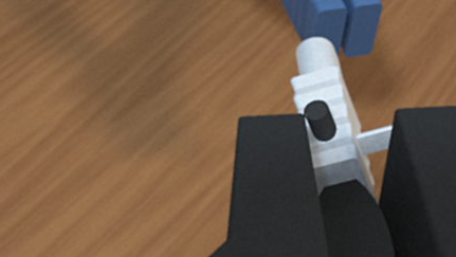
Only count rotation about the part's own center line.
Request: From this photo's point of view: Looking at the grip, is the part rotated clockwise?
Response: No
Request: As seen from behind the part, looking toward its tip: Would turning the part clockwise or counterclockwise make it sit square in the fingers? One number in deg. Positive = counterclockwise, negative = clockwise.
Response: -19
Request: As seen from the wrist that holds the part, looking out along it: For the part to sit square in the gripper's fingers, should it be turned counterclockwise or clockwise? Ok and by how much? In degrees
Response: 19 degrees clockwise
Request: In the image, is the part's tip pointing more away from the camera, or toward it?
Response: Away
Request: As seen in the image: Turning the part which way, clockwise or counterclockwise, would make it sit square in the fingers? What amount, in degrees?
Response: 19 degrees clockwise
